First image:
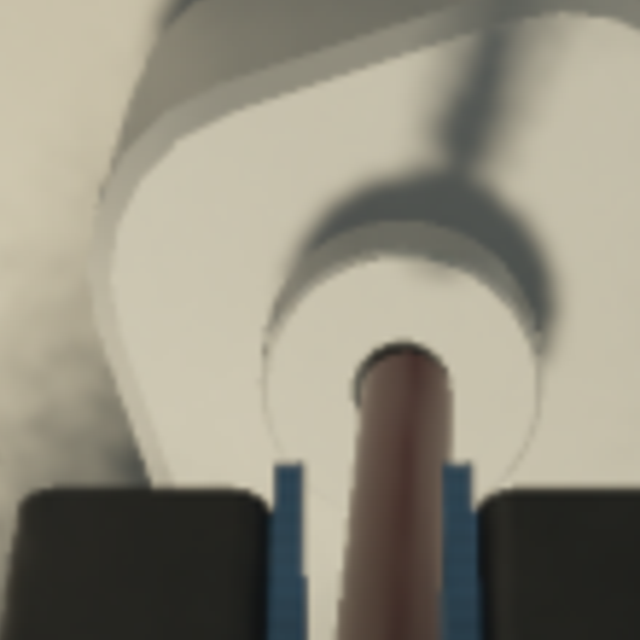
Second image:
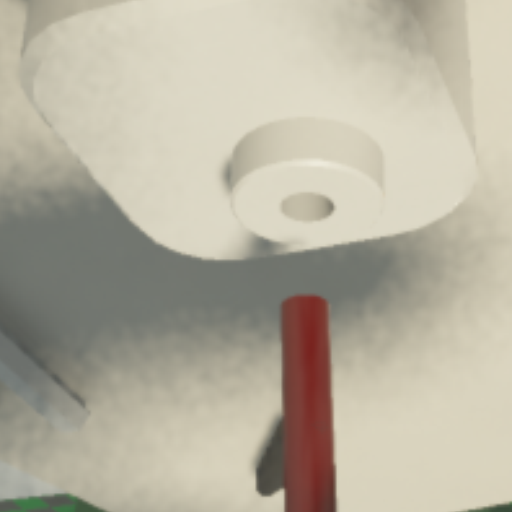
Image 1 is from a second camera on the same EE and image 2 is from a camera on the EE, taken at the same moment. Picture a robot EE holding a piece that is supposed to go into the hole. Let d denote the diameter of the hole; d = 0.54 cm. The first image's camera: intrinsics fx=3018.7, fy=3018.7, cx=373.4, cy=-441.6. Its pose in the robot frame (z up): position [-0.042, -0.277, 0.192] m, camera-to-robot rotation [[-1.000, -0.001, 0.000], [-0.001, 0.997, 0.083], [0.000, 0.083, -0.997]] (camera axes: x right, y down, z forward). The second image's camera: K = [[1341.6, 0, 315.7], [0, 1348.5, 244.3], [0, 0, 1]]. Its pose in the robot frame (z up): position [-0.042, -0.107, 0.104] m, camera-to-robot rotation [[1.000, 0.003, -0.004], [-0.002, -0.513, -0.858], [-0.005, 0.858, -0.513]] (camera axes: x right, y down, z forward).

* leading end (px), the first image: (407, 398)
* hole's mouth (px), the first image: (402, 389)
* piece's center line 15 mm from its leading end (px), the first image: (399, 518)
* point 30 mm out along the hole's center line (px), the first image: (408, 633)
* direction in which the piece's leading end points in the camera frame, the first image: [0.03, -0.09, 1.00]
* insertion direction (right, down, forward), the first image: [0.00, -0.08, 1.00]
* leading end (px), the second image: (305, 306)
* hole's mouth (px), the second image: (307, 207)
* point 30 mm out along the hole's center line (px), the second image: (304, 500)
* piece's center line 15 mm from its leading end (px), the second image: (309, 452)
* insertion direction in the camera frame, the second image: [0.01, -0.86, 0.51]
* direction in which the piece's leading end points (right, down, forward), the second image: [-0.03, -0.86, 0.52]
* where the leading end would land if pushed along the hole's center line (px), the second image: (305, 223)
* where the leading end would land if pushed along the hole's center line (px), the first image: (405, 335)
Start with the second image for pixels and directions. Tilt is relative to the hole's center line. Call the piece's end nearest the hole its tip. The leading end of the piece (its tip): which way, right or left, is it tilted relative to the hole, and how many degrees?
Left, 2°
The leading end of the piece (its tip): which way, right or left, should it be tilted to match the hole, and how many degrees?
Right, 2°
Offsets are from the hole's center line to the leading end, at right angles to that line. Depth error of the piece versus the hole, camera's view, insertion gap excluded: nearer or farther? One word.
farther
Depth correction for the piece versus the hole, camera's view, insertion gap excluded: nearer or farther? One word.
nearer
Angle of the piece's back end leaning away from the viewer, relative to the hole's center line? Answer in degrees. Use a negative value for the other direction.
0
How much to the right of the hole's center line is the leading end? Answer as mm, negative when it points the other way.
0
